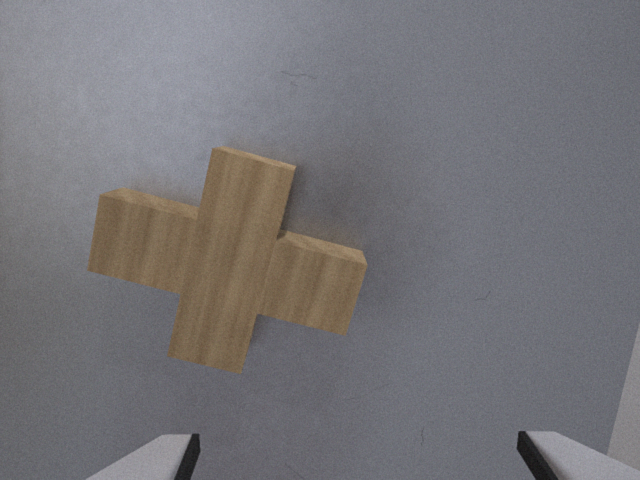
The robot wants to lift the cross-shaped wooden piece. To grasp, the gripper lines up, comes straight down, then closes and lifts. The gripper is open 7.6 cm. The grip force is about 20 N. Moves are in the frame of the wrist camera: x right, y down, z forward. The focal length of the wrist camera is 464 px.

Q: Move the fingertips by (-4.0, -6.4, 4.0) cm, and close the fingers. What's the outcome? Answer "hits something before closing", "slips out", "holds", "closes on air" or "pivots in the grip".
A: holds
